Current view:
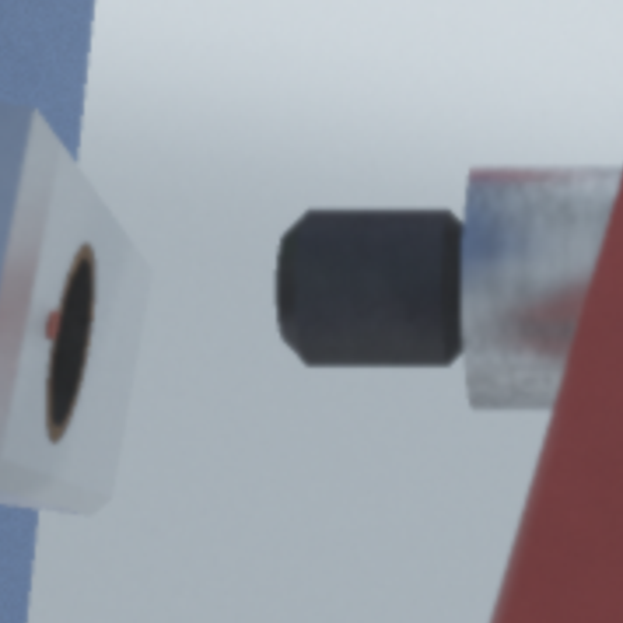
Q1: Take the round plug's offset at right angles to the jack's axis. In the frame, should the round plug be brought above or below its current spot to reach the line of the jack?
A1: Below
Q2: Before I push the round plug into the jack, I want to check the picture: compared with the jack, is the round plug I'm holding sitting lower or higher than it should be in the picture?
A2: higher
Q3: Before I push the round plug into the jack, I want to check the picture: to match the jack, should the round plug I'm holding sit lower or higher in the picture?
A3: lower
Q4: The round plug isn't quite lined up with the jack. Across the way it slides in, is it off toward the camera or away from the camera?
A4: away
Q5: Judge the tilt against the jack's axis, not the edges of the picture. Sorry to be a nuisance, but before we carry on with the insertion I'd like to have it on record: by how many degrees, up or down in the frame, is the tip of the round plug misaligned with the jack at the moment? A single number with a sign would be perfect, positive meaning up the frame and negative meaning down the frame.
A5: -8°
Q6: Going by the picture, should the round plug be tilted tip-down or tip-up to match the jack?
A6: tip-up
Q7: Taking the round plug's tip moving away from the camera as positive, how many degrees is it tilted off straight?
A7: 6°
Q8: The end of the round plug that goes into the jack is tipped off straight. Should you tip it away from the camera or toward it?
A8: toward
